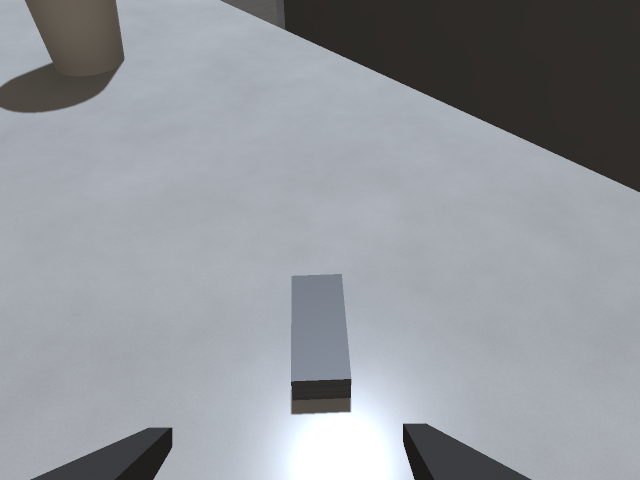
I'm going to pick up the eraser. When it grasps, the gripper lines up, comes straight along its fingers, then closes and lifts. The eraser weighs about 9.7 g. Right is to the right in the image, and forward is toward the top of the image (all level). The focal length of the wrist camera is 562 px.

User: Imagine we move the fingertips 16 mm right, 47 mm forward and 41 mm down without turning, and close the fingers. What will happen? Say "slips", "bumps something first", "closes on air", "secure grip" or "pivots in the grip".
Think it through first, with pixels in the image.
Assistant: Open fingertips: (265, 377) and (423, 375)
Their height above the table: 7 mm
Way in: clear.
The fingers overlap it by 7 mm from their tips.
Width at the pads: 20 mm
Once gripped, the pads press on it about 5° from head-on.
Weight: about 9.7 g
Center of mass: (319, 332)
The pads can hold that.
Answer: secure grip

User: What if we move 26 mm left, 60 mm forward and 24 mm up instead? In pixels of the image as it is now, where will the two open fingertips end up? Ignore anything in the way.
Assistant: (109, 208) and (297, 205)

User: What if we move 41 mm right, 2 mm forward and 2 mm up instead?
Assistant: (339, 421) and (570, 417)

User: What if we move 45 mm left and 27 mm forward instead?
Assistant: (32, 349) and (230, 345)

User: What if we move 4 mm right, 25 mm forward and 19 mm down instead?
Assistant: (213, 394) and (401, 391)
